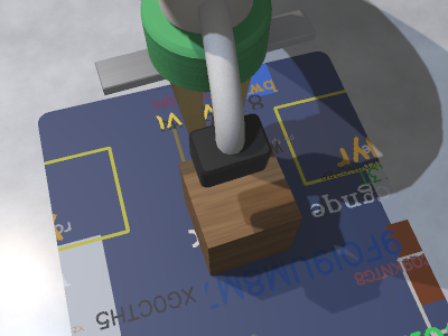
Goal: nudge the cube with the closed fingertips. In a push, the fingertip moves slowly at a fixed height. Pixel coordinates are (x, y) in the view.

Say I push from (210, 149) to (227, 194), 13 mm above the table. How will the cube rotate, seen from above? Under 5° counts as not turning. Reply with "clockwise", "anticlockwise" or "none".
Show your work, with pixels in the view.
In the view, it goes mostly down.
The center of mass is at (237, 209). Projected to the push's height, it's at (236, 218).
The push's line passes through the center of mass.
Pushing down, through the center of mass, slides it with almost no turn.
Answer: none
